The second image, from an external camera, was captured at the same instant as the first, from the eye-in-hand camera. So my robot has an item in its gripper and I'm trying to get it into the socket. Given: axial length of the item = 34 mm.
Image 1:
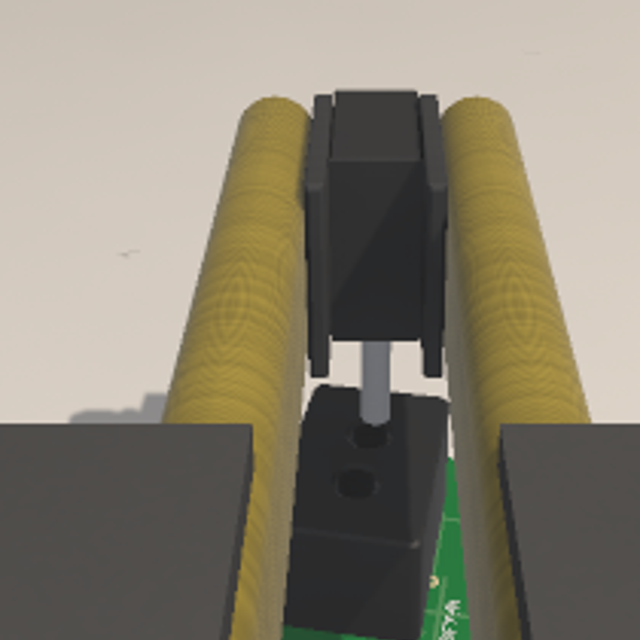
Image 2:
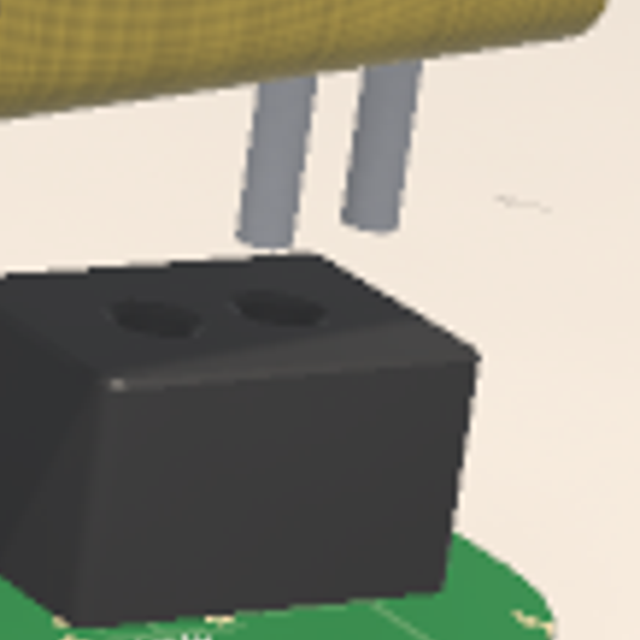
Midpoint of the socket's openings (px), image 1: (363, 455)
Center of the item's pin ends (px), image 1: (375, 393)
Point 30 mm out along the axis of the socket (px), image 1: (362, 218)
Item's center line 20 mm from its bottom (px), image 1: (375, 240)
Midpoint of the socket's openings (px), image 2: (217, 313)
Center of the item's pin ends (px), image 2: (317, 231)
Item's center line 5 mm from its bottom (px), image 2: (330, 143)
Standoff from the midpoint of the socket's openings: 0.45 cm
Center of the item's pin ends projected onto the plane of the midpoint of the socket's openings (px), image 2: (305, 309)
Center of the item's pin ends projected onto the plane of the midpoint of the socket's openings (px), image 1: (375, 424)
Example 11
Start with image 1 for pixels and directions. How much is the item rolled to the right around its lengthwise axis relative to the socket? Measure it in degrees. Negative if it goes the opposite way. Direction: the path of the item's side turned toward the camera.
+10
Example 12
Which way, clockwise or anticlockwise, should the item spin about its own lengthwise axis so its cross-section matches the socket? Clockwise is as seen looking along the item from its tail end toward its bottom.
Clockwise
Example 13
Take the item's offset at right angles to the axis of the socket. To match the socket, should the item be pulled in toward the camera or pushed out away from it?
Pulled in
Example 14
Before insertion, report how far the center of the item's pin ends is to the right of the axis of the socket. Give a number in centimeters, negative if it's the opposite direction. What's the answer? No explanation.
+0.14
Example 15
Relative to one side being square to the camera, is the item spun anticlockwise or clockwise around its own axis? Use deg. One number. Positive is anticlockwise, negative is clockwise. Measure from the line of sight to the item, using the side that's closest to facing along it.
0
